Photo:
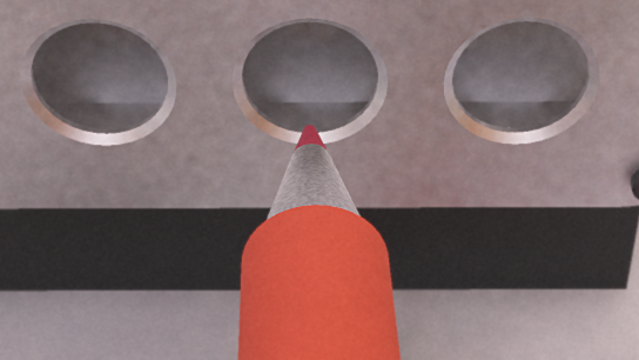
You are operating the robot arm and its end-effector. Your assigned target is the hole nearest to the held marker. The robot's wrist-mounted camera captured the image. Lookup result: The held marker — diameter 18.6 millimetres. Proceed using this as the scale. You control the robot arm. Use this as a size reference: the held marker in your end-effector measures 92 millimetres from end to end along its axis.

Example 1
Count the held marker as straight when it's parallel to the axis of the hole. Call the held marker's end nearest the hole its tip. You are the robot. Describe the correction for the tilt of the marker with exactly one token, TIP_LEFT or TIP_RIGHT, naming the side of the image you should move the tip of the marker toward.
TIP_RIGHT
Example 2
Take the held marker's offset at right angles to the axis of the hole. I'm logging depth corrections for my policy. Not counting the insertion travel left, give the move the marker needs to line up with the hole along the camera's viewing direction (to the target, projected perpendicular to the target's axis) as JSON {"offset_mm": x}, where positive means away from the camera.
{"offset_mm": -1.5}
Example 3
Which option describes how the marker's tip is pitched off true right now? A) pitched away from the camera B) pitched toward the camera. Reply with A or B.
A
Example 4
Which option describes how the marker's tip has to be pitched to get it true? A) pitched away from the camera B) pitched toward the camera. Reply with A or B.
B
